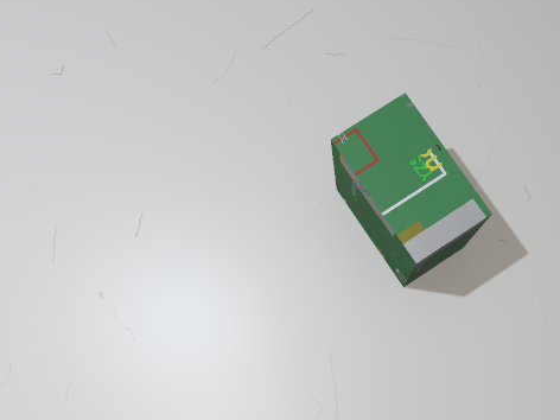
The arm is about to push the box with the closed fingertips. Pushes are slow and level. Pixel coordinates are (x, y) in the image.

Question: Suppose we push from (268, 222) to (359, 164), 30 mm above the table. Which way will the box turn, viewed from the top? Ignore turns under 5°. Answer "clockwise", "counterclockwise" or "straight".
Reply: clockwise

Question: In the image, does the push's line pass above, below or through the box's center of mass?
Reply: Above it

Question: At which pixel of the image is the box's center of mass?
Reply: (404, 199)

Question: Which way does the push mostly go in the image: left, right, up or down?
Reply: right
